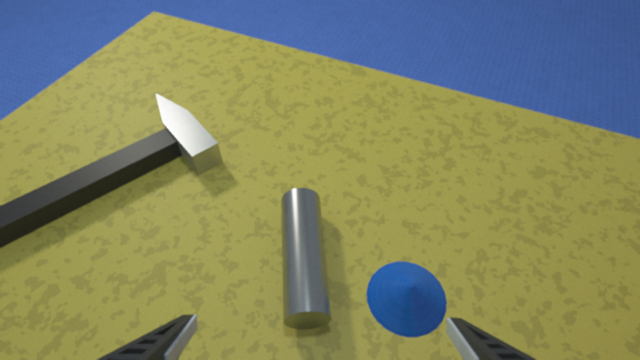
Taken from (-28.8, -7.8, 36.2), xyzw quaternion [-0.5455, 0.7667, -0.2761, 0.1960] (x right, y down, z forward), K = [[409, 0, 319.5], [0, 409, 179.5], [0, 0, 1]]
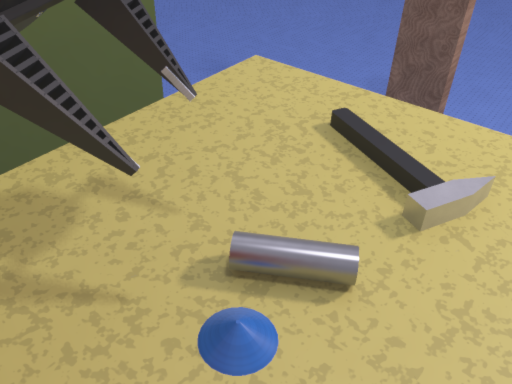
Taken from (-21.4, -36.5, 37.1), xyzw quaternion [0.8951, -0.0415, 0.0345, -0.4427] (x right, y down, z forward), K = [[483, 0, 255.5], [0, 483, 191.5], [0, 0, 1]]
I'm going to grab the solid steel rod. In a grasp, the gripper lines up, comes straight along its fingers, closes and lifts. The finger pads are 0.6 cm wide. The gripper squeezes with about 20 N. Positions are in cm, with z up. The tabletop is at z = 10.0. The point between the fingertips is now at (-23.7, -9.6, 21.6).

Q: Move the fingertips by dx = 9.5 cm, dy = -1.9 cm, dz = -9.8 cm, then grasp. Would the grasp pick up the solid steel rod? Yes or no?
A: Yes
